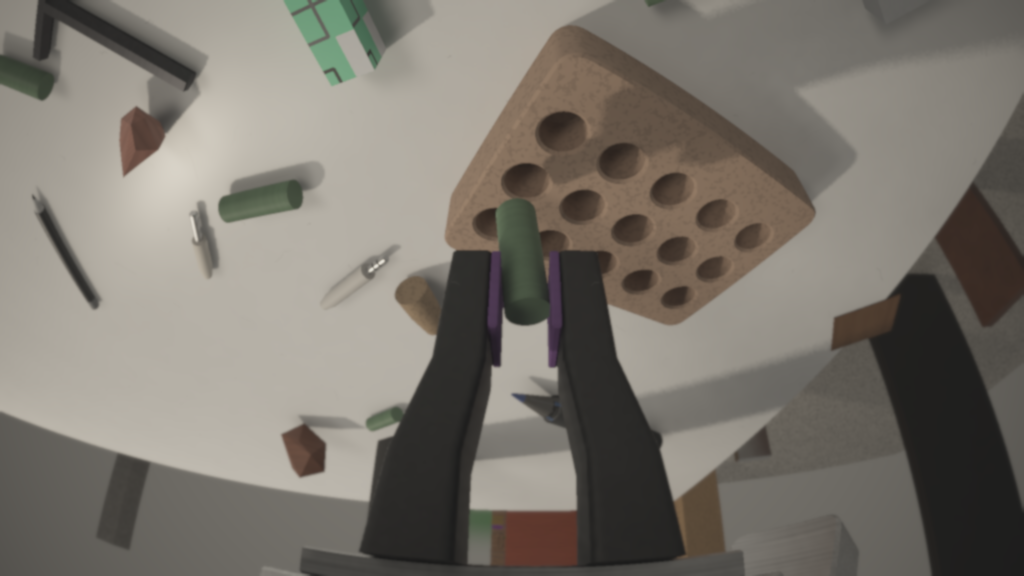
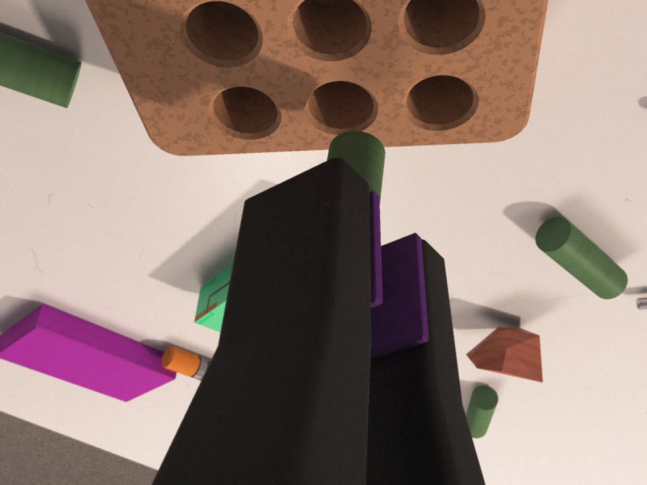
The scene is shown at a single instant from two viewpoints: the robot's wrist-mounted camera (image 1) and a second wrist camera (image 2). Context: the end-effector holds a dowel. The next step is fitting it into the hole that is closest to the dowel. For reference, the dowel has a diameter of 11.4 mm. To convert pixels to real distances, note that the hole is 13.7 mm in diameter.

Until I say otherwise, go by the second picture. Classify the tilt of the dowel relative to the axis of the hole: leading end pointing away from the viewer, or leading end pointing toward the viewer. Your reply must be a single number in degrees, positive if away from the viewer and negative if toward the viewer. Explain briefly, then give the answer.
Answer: If it were straight, the dowel would be seen about 47° from end-on
It's seen about 44° from end-on
Its back end leans 47 - 44 = 3° toward the viewer, so its leading end points away from the viewer
Answer: 3

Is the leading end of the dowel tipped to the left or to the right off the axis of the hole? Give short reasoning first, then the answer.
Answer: Leading end at (357, 152)
10 mm back along its center line: (351, 188)
If it were straight, that would be at (355, 190)
The difference has a component of 4.1 px to the left
At about 5.18 px/mm, that's 4.1 / 5.18 = 0.8 mm
Its back end leans asin(0.8 / 10) = 5° that way, so its leading end points to the right
Answer: Right

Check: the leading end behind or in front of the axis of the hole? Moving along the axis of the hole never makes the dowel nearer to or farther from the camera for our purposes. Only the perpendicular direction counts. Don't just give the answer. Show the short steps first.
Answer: The second picture: leading end at (357, 152), hole at (340, 109)
The first picture: leading end at (515, 213), hole at (526, 182)
Let g be the gap along the axis, d the offset away from the second picture's camera, and s the offset to the right in the second picture
s ≈ 3.7 mm
In the second picture it looks 8.4 mm out along the axis: 0.69 g + 0.72 d - 0.01 s = 8.4
In the first picture it looks 8.8 mm out along the axis: 0.64 g - 0.46 d + 0.61 s = 8.8
Solving: g = 11.0 mm, d = 1.1 mm
Answer: Behind

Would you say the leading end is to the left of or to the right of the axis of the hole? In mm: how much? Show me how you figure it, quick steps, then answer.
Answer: Leading end at (357, 152), hole at (340, 109)
Gap along the axis ≈ 10.9 mm
Pushed straight in, it lands at (358, 113)
Its miss has a component of 17.7 px to the right
Scale that way ≈ 4.76 px/mm
Offset = 17.7 / 4.76 = 3.7 mm
Answer: 3.7 mm right

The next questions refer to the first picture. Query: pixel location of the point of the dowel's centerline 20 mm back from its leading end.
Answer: (522, 265)

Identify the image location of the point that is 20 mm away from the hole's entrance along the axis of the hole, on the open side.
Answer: (526, 230)

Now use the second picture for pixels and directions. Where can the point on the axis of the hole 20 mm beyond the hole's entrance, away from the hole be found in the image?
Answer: (336, 182)

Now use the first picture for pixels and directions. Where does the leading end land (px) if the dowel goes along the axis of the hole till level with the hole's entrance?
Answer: (516, 188)

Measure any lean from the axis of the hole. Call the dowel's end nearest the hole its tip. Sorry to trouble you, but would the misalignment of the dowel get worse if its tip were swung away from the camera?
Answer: Yes
